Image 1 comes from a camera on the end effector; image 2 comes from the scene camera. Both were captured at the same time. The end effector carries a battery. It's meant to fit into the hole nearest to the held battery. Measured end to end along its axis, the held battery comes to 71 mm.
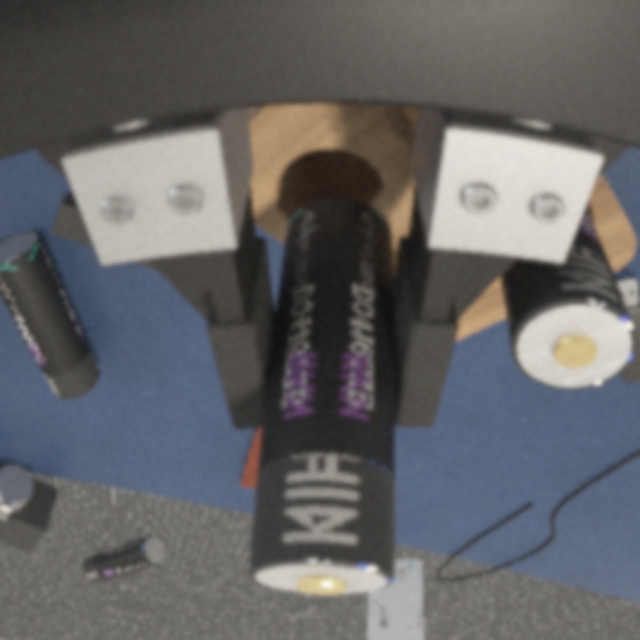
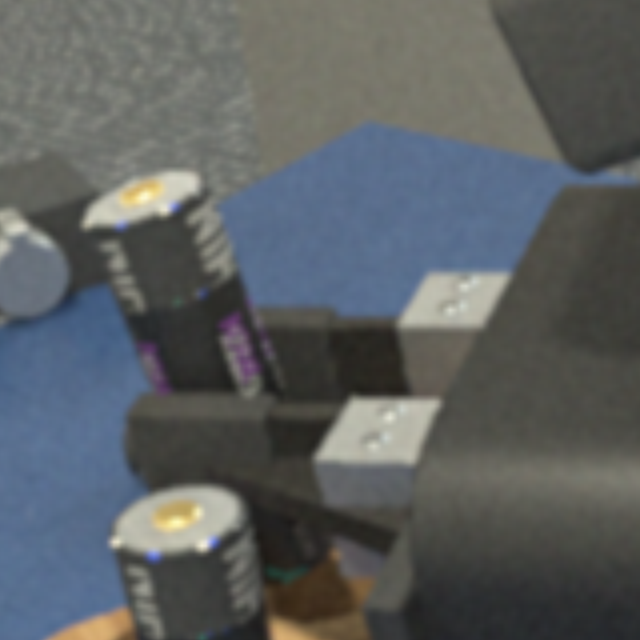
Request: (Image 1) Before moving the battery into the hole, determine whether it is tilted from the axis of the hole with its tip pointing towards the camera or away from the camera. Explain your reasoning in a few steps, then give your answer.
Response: Tip at (339, 235)
50 mm back along its center line: (327, 454)
If it were straight, that would be at (307, 429)
The difference has a component of 24.5 px away from the camera
At about 3.77 px/mm, that's 24.5 / 3.77 = 6.5 mm
Its back end leans asin(6.5 / 50) = 7° that way, so its tip points towards the camera
Final answer: towards
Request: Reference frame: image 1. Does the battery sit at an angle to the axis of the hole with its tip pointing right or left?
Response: left
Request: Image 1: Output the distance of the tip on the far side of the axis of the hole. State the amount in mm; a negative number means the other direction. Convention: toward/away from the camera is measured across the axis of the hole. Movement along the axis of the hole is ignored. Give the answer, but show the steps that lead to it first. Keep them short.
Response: Image 1: tip at (339, 235), hole at (331, 195)
Image 2: tip at (282, 555), hole at (322, 587)
Let g be the gap along the axis, d the offset away from image 1's camera, and s the offset to the right in image 1
s ≈ 3.2 mm
In image 1 it looks 8.0 mm out along the axis: 0.49 g + 0.87 d - 0.02 s = 8.0
In image 2 it looks 6.9 mm out along the axis: 0.86 g + 0.3 d - 0.41 s = 6.9
Solving: g = 7.9 mm, d = 4.8 mm
Final answer: 4.8
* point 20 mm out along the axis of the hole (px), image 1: (319, 247)
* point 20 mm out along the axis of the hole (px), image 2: (303, 490)
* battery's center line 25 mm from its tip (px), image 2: (236, 435)
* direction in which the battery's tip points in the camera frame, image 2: [0.28, 0.84, 0.46]
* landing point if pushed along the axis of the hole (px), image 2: (290, 592)
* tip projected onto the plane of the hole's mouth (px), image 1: (342, 216)
